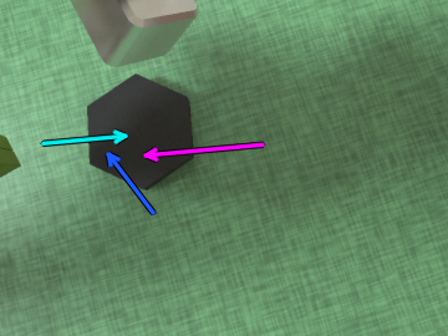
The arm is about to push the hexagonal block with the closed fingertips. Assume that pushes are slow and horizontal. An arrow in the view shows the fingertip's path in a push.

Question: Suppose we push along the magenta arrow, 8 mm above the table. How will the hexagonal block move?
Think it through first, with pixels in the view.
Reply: The push goes from (262, 144) to (146, 155).
In the view, it goes mostly left.
The center of mass is at (141, 132).
The push's line passes below the center of mass.
Pushing left, below the center of mass, turns it clockwise.
Answer: It slides, and turns clockwise by about 30° (seen from above).
